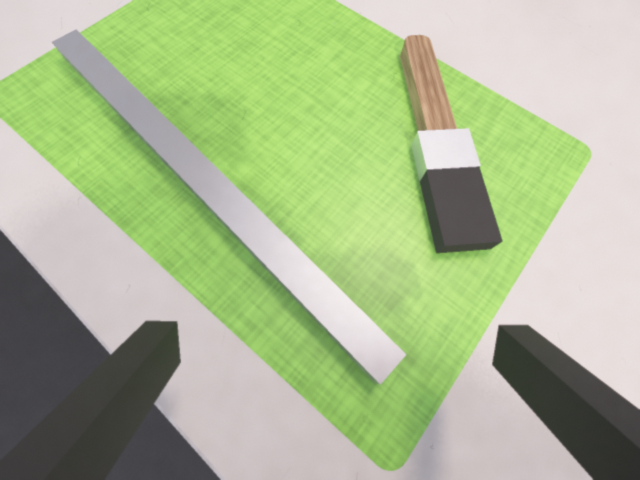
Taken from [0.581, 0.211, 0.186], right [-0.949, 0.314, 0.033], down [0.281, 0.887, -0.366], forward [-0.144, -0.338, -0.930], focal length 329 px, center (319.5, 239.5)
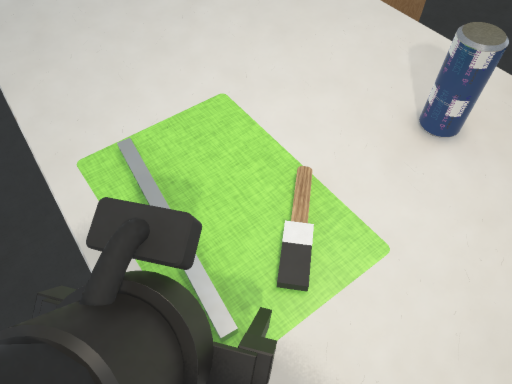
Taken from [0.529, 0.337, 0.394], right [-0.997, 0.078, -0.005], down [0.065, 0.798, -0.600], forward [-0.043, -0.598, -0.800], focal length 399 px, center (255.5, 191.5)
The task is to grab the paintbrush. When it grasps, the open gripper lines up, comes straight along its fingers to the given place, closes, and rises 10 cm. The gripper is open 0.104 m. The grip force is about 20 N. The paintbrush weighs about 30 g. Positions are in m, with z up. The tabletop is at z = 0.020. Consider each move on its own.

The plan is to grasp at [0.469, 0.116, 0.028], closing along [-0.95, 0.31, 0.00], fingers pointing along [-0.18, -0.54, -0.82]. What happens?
It's held firmly, and lifts cleanly.

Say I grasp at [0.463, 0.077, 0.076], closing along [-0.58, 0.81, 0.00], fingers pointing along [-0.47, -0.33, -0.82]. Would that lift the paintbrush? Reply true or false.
false

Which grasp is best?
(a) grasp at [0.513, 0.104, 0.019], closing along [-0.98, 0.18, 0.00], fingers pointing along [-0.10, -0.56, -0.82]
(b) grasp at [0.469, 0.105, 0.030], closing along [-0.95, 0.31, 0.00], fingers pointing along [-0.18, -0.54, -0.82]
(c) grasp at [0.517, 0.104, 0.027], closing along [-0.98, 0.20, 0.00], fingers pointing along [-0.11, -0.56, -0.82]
(b)

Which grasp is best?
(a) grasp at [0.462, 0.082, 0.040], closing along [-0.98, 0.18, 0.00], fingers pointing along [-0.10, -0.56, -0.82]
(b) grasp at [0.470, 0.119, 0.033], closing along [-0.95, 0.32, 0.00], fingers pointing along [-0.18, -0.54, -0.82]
(b)

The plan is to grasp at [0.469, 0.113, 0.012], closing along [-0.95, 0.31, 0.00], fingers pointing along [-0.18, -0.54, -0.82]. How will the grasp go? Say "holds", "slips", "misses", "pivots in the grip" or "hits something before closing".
hits something before closing
